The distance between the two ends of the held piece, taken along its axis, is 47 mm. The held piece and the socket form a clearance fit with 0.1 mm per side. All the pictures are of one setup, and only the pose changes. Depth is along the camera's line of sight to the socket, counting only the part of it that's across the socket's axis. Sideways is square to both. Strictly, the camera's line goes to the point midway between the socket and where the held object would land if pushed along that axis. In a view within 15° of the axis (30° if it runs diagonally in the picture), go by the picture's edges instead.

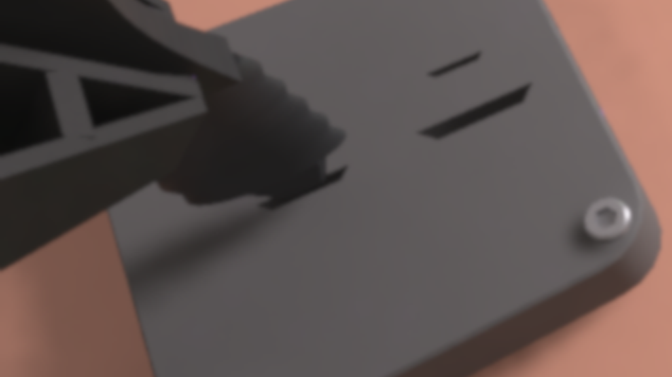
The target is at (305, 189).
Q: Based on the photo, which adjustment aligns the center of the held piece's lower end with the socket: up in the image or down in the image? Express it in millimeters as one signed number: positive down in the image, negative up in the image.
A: 0.0
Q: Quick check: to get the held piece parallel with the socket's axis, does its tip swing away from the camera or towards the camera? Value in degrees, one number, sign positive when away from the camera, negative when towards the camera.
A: 0
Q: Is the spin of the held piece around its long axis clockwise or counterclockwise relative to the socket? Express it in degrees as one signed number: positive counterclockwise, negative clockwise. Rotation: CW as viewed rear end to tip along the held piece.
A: 0

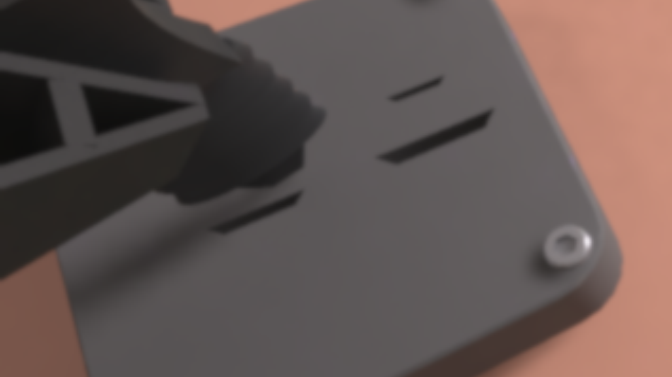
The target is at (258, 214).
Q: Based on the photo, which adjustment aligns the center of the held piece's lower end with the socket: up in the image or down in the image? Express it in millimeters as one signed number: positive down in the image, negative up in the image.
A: 5.6
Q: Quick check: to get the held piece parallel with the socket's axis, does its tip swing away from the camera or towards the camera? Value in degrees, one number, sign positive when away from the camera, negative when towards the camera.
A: -5
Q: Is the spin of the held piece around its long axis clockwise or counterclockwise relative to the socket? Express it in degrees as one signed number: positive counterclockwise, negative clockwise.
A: 14

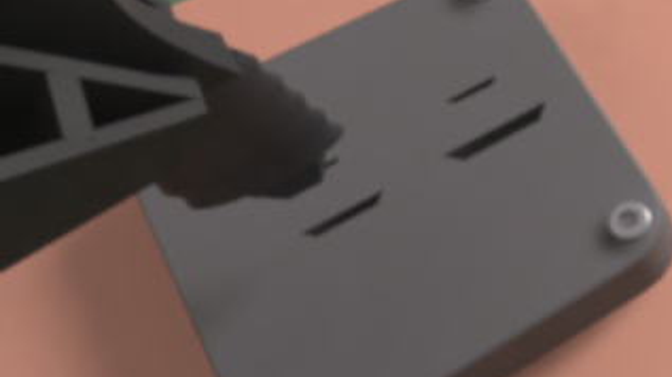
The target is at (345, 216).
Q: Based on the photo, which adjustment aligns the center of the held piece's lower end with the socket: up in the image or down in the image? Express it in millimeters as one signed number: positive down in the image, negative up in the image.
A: 0.1
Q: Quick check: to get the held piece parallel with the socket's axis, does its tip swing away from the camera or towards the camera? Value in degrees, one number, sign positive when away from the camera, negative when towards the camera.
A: 0
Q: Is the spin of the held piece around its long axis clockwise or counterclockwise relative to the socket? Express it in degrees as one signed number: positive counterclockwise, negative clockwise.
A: 0

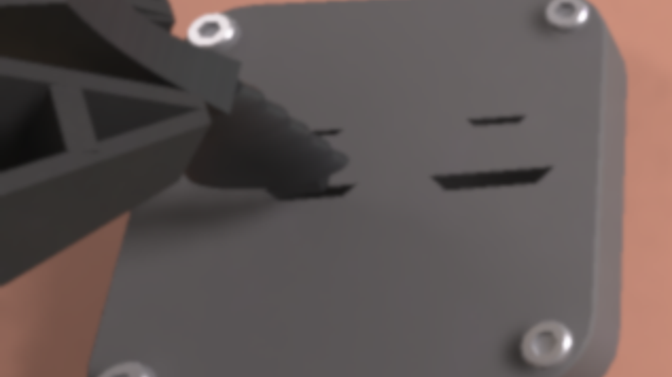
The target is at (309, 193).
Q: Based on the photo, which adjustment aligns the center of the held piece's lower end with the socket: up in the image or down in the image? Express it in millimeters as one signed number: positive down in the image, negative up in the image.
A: 0.0
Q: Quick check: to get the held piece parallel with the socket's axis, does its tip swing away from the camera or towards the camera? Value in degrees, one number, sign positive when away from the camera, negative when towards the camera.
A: 0
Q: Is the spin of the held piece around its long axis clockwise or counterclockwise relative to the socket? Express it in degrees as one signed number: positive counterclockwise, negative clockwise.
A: 0

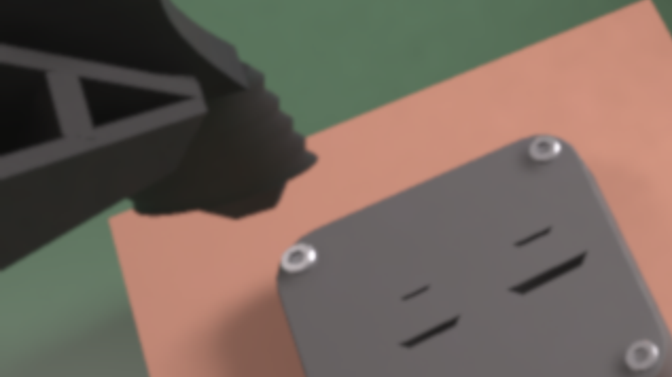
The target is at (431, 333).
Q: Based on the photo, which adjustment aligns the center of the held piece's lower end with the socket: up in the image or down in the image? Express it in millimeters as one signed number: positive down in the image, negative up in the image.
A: 3.3
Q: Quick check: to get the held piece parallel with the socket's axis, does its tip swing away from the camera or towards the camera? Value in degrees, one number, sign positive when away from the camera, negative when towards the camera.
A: -5
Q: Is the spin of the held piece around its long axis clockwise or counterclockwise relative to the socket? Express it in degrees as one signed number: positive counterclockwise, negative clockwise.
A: 0
